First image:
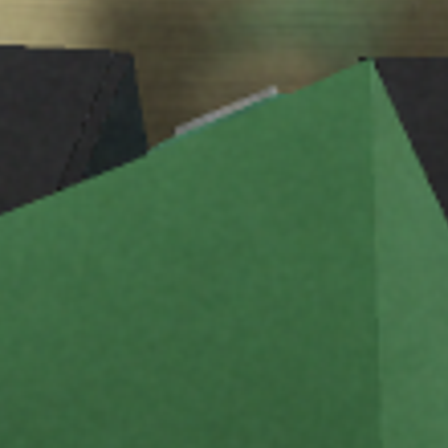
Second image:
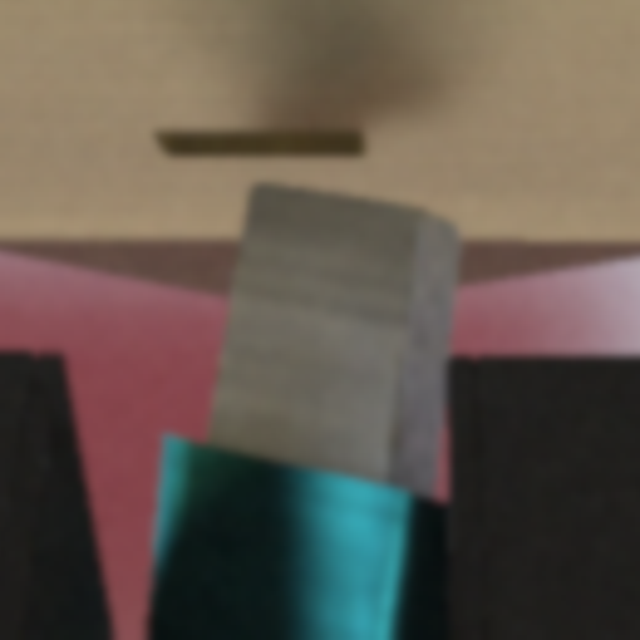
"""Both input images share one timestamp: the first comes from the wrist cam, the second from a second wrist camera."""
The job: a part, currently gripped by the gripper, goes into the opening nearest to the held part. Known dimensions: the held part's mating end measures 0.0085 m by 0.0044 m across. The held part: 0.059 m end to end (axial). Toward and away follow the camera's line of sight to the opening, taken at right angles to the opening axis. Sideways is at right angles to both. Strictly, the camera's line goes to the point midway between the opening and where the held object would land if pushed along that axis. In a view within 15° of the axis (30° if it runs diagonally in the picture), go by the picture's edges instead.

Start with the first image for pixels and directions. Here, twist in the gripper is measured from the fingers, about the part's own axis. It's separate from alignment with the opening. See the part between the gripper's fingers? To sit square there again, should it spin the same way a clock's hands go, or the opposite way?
It should spin the same way as a clock's hands, by 23.6°.
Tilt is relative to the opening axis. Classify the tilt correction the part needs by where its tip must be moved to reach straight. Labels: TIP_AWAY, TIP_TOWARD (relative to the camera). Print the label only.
TIP_TOWARD
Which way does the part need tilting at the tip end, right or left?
Right
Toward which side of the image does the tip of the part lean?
Left
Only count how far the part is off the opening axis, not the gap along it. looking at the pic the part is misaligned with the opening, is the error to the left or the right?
to the left
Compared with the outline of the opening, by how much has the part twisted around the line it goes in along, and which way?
Anticlockwise, 23.3°.
